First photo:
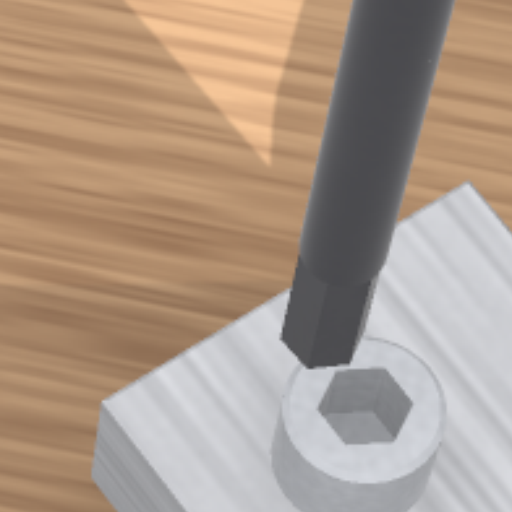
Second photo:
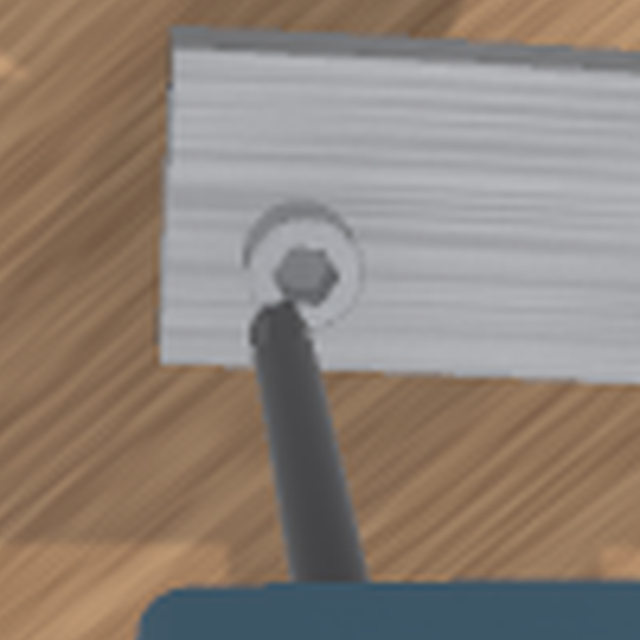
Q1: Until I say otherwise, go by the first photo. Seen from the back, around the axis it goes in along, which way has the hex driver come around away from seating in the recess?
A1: Counterclockwise

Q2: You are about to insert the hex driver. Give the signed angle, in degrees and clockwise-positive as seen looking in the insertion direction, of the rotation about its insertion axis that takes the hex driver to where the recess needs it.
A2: +3°

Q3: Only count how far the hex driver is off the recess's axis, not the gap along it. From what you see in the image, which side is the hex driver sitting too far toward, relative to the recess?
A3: The left
